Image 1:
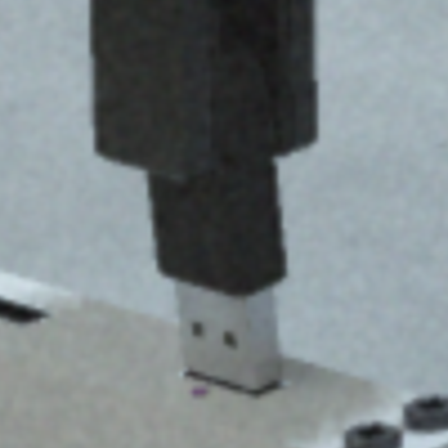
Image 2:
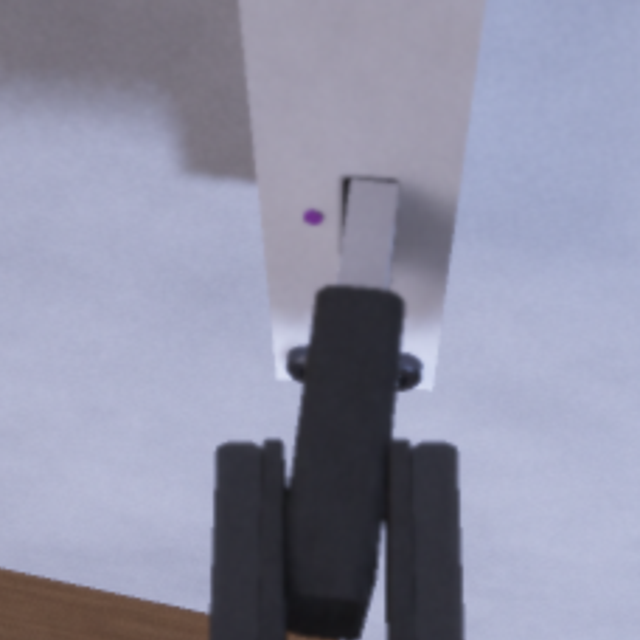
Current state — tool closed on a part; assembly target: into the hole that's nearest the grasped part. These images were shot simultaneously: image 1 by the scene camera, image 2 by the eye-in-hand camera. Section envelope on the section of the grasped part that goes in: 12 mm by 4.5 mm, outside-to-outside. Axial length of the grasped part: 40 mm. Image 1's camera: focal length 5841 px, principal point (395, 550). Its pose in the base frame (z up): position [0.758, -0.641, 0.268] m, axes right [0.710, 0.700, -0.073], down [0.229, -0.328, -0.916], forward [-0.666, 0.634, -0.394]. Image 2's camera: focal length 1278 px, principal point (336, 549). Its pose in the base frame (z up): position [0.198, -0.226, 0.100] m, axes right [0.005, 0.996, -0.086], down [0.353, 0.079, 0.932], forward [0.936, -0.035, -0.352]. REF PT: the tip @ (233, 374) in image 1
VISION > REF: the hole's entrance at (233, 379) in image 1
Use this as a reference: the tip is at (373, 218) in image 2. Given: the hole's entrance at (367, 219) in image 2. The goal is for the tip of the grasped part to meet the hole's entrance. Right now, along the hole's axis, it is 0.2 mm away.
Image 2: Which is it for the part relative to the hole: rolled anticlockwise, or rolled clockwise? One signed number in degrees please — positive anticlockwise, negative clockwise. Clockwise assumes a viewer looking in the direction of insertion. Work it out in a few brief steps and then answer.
Across its tip, its midline runs from (350, 215) to (397, 220)
Matched to the hole, that would run from (350, 215) to (397, 220)
So it's rolled about 0°
Answer: 0
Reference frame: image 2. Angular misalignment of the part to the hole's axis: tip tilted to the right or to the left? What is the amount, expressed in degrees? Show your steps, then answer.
Tip at (373, 218)
30 mm back along its center line: (337, 508)
If it were straight, that would be at (347, 508)
The difference has a component of 9.7 px to the left
At about 11.46 px/mm, that's 9.7 / 11.46 = 0.8 mm
Its tail end leans asin(0.8 / 30) = 2° that way, so its tip points to the right
Answer: Right, 2°
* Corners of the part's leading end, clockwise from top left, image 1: (182, 369), (211, 356), (284, 379), (255, 392)
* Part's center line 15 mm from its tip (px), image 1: (220, 251)
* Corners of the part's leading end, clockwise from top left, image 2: (350, 176), (399, 181), (394, 255), (349, 251)
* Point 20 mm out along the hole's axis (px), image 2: (350, 406)
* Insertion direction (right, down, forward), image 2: [0.09, -0.93, 0.35]
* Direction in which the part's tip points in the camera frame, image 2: [0.11, -0.93, 0.34]
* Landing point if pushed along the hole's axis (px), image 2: (373, 215)
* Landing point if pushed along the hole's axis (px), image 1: (233, 376)
